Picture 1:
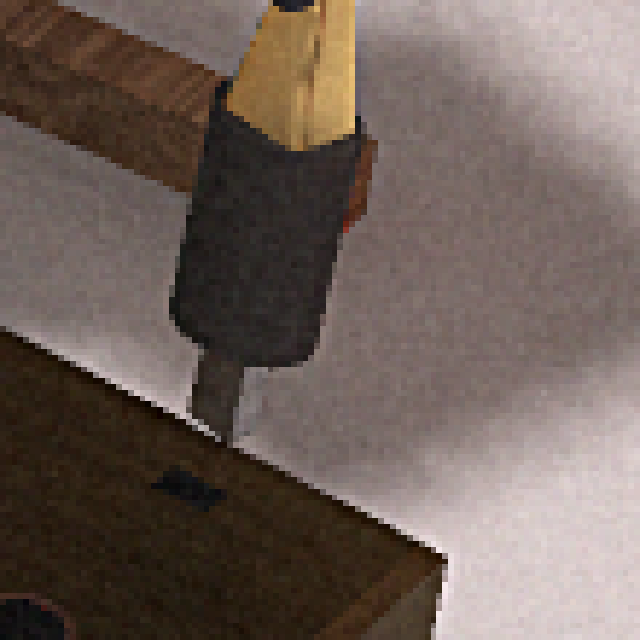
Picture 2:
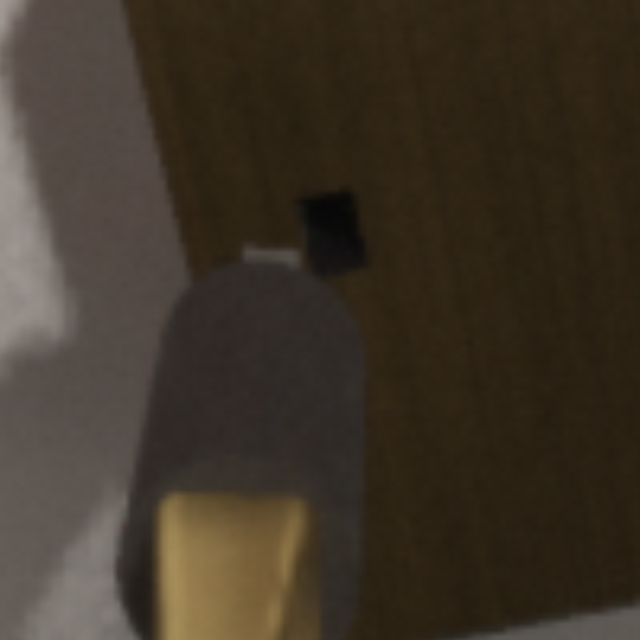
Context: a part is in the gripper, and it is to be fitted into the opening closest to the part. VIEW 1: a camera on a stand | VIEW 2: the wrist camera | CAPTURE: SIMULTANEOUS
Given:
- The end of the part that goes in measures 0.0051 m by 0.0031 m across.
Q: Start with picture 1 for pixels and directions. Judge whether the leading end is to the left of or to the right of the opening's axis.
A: right
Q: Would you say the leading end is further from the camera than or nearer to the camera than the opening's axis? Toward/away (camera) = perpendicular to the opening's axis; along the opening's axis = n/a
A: further
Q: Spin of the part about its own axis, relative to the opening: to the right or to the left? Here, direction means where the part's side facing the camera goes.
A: left
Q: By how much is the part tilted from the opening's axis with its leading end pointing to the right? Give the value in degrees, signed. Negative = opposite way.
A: -2.3
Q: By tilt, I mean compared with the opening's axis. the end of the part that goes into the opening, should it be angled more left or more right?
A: right
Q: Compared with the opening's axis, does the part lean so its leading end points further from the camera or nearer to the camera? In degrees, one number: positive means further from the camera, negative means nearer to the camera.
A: -5.0
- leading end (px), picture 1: (220, 424)
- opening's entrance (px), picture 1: (190, 489)
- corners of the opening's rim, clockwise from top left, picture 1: (151, 485), (174, 465), (229, 494), (205, 513)
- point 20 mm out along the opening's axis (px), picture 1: (221, 302)
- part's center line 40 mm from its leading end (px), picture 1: (309, 20)
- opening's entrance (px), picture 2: (332, 234)
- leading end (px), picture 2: (270, 284)
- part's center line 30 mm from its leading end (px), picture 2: (238, 568)
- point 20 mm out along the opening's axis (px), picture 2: (358, 388)
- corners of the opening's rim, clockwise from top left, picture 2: (295, 199), (352, 187), (369, 268), (313, 279)
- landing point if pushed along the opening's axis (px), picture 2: (267, 253)
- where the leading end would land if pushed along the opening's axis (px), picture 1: (213, 465)
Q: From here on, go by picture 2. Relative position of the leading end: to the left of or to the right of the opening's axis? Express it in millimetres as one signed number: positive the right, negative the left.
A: -4.1
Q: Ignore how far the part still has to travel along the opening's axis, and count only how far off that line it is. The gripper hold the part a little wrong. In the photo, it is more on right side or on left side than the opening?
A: Left side
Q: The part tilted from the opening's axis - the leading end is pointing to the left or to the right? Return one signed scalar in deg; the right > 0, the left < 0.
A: 5.5
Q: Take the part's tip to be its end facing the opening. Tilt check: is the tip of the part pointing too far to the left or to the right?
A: right
